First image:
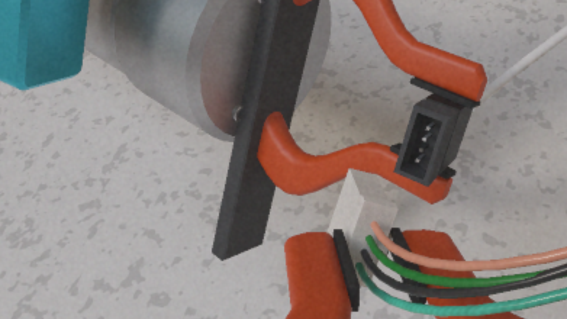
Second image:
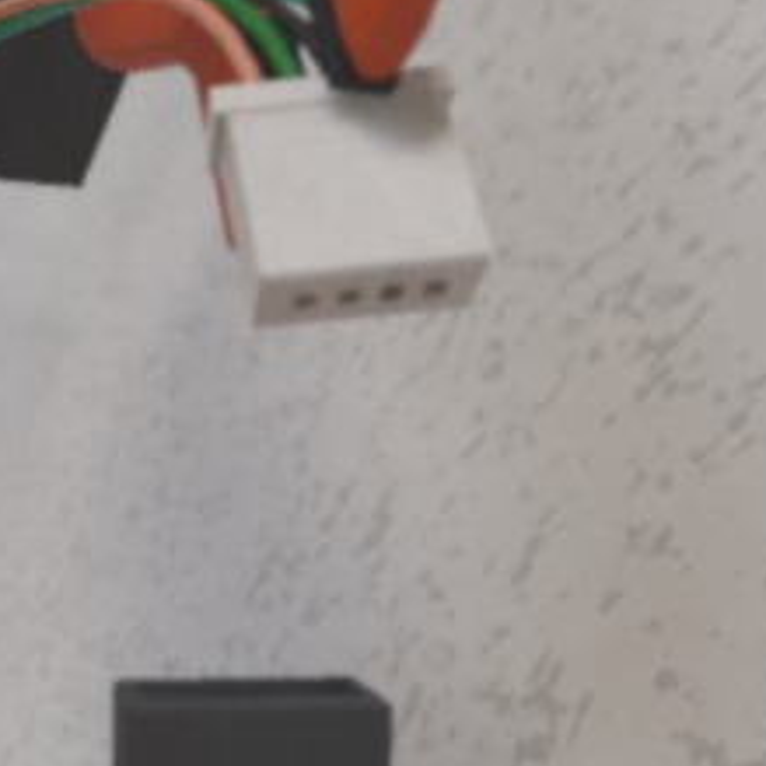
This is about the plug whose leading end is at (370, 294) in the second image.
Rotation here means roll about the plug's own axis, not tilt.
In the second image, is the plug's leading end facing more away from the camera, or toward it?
Toward

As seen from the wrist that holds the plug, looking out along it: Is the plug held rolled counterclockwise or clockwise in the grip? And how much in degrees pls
Clockwise, 16.4 degrees
